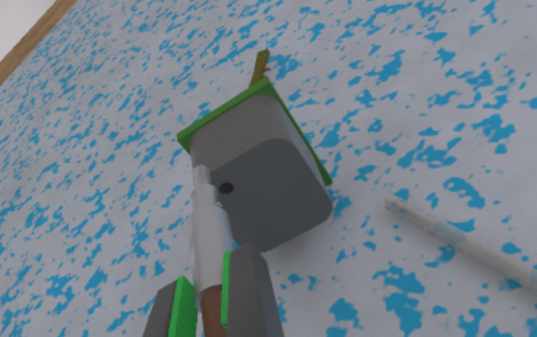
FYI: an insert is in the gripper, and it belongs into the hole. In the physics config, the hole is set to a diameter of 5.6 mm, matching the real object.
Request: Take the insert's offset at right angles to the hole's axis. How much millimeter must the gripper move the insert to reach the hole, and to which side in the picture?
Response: 7.9 mm to the right
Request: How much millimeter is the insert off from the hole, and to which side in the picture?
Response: 7.9 mm to the left
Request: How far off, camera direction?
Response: 18.4 mm too close to the camera.
